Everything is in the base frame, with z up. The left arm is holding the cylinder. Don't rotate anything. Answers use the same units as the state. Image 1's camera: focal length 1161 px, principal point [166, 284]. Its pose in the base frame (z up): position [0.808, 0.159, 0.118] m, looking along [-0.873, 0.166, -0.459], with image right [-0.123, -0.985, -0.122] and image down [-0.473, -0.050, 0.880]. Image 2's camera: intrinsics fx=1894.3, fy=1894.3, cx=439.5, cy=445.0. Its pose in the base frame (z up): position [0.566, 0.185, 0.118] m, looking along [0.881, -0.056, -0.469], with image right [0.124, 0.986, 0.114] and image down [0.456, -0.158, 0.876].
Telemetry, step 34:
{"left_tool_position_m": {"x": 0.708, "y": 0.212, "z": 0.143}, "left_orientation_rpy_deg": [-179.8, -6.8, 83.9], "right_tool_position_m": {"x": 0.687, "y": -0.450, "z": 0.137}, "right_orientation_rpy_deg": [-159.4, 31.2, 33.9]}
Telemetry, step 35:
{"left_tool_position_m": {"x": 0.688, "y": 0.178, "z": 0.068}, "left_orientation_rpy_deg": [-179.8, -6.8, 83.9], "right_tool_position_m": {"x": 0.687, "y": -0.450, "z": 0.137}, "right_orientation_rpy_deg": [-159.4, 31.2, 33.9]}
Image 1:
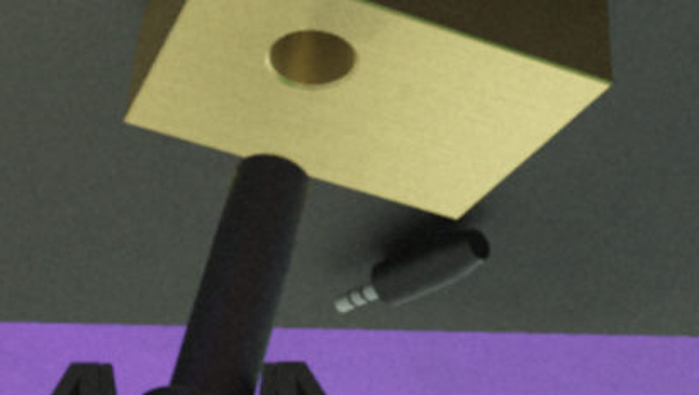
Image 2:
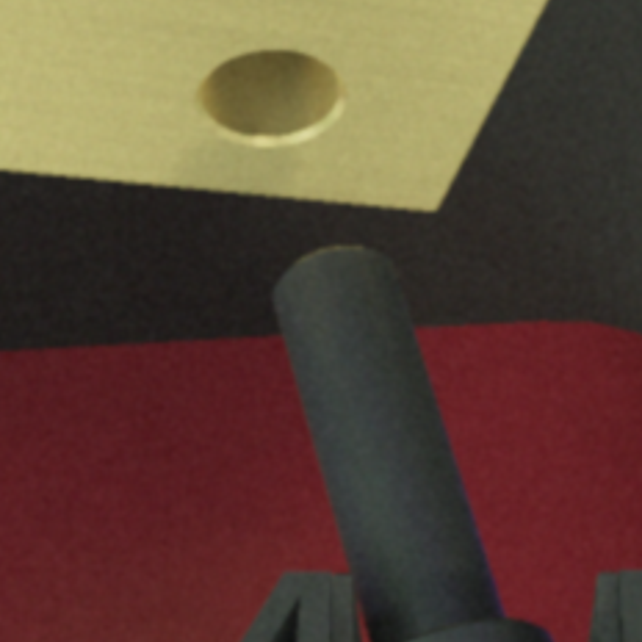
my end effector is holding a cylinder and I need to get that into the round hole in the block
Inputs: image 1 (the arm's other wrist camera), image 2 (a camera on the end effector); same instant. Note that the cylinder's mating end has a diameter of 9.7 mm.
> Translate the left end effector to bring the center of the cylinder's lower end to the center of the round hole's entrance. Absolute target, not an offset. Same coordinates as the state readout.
{"x": 0.688, "y": 0.175, "z": 0.050}
